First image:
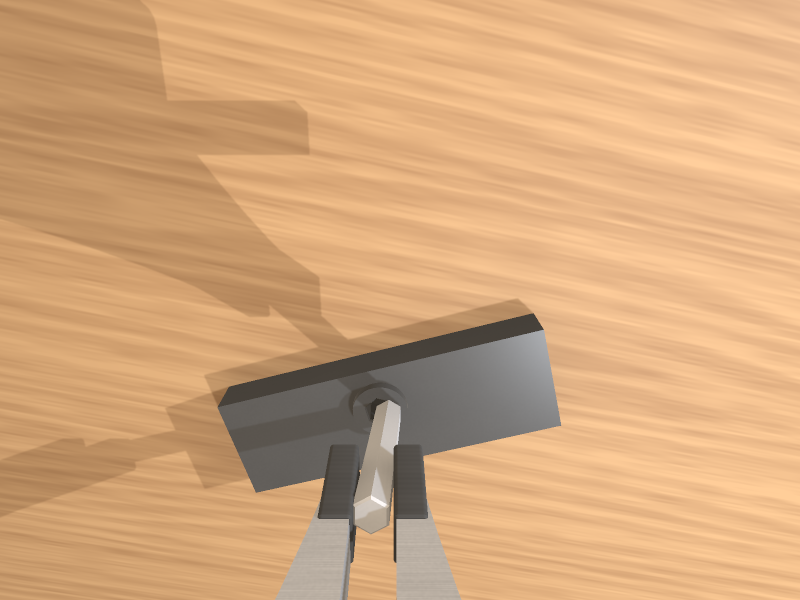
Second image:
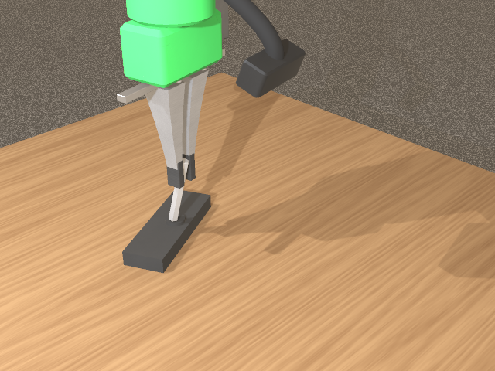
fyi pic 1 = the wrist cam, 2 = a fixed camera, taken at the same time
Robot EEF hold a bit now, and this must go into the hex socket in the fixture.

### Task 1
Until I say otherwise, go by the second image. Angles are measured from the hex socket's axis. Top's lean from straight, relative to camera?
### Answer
6.4° toward the camera.

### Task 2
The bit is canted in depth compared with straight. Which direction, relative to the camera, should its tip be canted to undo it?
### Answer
Toward the camera

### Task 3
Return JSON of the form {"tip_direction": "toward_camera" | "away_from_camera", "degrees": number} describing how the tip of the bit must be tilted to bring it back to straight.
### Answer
{"tip_direction": "toward_camera", "degrees": 6.4}

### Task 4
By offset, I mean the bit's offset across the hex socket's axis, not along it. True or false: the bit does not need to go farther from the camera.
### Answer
False

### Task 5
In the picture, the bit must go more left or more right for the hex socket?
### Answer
More right

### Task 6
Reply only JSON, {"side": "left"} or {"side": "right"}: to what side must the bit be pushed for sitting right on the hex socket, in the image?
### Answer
{"side": "right"}

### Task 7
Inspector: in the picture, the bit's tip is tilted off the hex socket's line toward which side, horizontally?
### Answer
Left

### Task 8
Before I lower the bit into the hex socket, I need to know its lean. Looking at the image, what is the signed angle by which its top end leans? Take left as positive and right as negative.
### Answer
-11.6°

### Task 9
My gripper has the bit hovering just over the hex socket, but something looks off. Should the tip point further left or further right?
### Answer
Further right.

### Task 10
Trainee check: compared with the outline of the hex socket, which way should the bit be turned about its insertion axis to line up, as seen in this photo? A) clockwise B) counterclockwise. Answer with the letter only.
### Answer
B

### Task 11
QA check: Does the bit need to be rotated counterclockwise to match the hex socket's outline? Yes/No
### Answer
Yes
